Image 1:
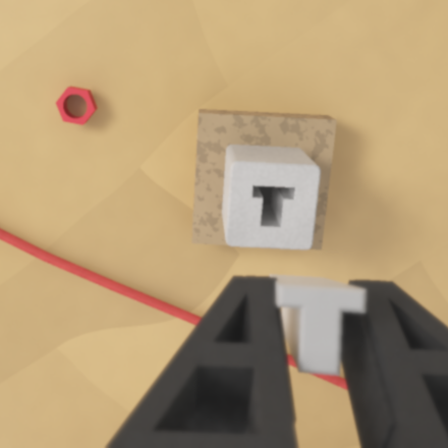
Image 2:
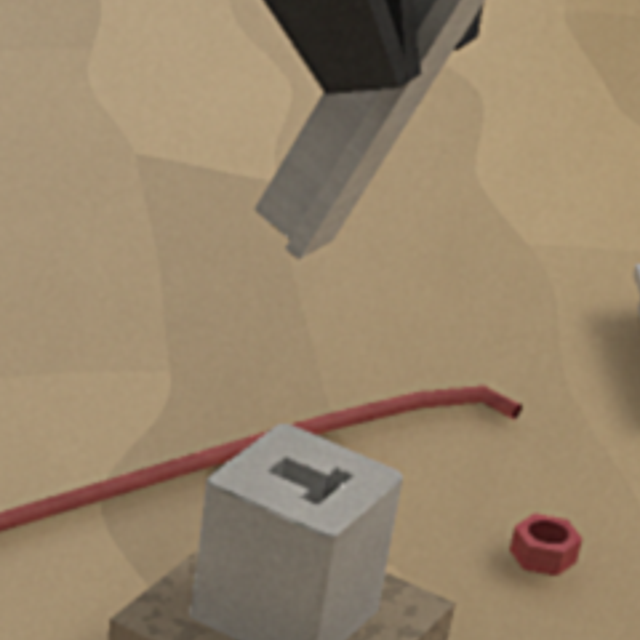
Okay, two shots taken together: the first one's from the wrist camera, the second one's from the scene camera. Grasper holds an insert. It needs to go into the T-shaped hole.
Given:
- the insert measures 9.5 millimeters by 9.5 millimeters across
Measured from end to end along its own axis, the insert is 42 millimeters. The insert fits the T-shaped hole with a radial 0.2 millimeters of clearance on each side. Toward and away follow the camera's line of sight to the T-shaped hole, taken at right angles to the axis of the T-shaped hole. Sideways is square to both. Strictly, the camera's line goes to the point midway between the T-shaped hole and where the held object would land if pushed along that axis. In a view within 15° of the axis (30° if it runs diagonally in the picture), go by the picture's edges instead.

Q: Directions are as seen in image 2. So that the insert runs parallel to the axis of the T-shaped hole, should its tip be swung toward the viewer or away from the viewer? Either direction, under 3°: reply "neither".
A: toward
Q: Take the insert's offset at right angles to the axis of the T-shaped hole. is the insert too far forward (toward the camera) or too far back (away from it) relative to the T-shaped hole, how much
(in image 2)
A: too far back, 3.3 mm
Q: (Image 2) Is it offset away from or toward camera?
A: Away
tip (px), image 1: (294, 301)
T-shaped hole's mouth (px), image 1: (272, 206)
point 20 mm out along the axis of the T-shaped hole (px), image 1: (284, 233)
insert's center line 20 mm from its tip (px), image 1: (304, 312)
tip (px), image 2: (287, 229)
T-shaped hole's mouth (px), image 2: (305, 476)
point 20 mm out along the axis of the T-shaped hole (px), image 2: (325, 351)
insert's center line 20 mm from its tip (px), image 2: (363, 106)
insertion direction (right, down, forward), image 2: [-0.07, 0.76, 0.65]
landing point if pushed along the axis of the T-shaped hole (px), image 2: (257, 456)
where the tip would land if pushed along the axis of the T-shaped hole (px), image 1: (271, 238)
